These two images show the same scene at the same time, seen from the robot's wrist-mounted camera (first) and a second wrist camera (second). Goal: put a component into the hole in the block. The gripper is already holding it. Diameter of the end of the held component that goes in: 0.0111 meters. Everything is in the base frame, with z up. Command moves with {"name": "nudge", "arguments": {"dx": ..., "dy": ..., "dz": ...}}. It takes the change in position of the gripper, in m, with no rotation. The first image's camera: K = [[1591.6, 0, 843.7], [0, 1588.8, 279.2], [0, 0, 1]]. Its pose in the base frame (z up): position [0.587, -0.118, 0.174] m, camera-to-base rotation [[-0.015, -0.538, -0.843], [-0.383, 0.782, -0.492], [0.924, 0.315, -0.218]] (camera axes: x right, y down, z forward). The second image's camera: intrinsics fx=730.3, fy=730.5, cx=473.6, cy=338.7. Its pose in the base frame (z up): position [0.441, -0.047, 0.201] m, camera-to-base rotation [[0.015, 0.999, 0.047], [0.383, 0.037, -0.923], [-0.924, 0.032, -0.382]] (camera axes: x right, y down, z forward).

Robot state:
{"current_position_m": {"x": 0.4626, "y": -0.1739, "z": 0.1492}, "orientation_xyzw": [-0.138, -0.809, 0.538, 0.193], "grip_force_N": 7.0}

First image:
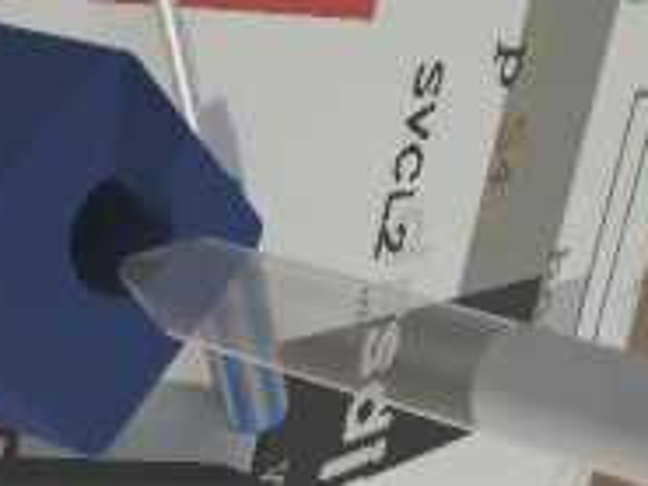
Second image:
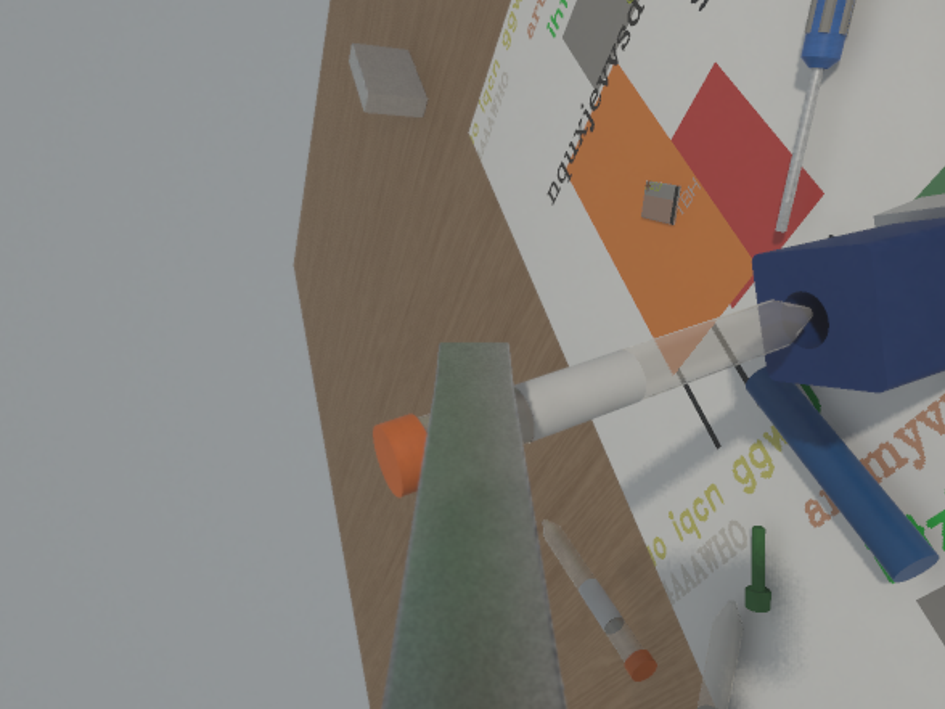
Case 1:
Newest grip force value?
7.0 N
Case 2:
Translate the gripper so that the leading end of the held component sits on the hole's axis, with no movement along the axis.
{"name": "nudge", "arguments": {"dx": 0.0021, "dy": -0.0027, "dz": -0.0004}}
